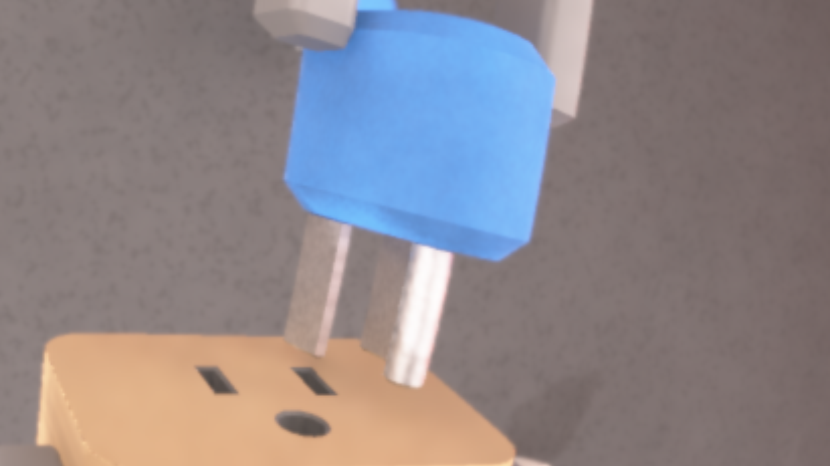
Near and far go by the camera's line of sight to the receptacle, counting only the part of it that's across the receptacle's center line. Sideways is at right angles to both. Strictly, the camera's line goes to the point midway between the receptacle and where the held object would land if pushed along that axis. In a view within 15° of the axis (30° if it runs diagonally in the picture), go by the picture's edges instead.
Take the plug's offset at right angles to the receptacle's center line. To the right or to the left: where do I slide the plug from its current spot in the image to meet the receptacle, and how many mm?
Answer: To the left, 9.1 mm

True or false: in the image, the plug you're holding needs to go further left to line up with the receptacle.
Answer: True

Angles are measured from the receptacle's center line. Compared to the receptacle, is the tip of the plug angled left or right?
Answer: Left.

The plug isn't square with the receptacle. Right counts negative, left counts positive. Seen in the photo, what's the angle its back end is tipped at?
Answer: -1.9°

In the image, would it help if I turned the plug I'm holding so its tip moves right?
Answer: Yes

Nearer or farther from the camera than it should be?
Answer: farther

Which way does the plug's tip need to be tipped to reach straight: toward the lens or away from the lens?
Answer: Away from the lens, by 9.0°.

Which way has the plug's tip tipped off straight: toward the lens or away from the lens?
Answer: Toward the lens, by 9.0°.

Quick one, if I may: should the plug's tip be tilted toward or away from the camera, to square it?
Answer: Away
